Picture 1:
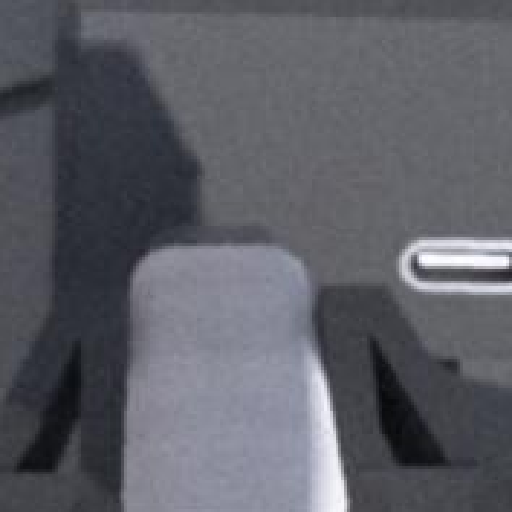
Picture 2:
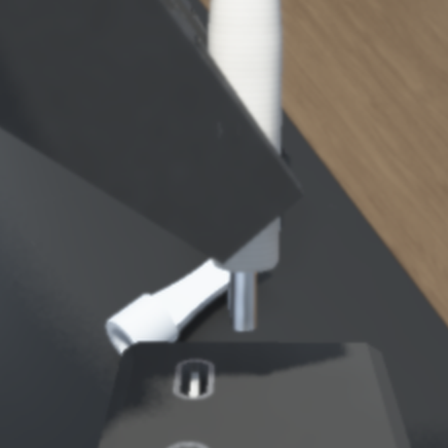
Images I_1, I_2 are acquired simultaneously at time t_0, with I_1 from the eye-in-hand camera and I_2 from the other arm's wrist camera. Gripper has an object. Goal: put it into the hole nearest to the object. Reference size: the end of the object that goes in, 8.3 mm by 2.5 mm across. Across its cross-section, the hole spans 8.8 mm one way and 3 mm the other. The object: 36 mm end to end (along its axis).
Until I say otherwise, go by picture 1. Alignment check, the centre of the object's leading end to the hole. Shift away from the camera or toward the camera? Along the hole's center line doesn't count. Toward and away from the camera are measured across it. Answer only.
away
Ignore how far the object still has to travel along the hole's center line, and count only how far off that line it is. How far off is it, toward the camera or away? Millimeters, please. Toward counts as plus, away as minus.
+5.0 mm
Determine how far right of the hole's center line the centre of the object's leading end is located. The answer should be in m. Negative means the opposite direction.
+0.0004
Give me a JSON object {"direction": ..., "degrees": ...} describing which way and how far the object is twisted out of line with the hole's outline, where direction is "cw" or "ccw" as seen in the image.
{"direction": "ccw", "degrees": 3}
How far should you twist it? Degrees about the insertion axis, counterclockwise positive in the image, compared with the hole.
-3
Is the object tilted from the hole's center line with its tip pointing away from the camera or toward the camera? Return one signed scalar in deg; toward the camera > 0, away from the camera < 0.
0
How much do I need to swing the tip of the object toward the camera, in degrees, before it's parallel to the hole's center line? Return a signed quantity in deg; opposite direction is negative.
0
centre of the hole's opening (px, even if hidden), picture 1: (211, 258)
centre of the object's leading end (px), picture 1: (215, 240)
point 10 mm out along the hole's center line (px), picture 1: (215, 326)
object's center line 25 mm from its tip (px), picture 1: (230, 448)
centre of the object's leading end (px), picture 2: (242, 318)
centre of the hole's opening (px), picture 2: (194, 378)
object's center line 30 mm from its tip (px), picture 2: (244, 30)
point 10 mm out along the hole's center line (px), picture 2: (194, 290)
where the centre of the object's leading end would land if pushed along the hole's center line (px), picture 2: (241, 379)
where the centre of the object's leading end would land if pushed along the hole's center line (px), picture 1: (212, 196)
